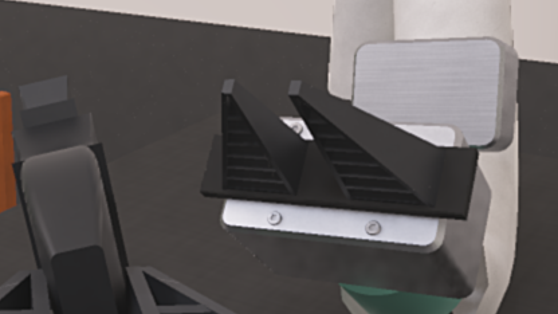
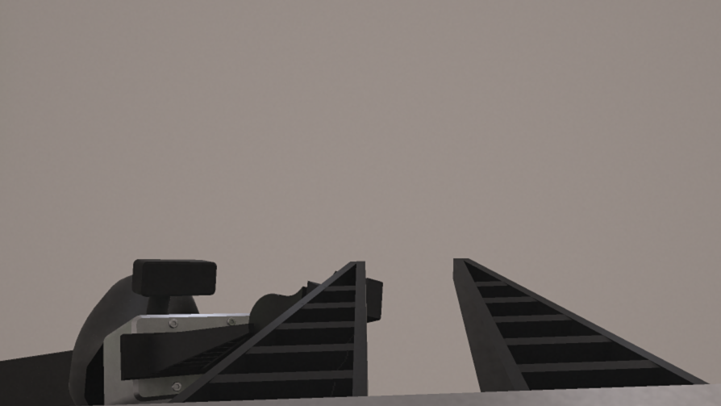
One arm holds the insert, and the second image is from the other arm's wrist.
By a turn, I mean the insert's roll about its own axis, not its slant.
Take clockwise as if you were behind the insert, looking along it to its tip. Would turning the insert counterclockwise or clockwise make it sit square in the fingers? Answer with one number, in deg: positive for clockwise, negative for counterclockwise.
12
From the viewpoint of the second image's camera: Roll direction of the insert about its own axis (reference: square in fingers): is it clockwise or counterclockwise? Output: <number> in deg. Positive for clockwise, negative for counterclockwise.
12
